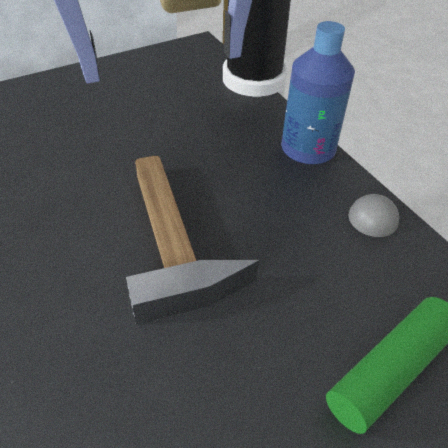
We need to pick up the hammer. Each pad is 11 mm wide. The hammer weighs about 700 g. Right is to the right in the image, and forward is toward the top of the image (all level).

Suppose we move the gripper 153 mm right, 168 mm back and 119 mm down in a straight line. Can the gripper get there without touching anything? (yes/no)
yes
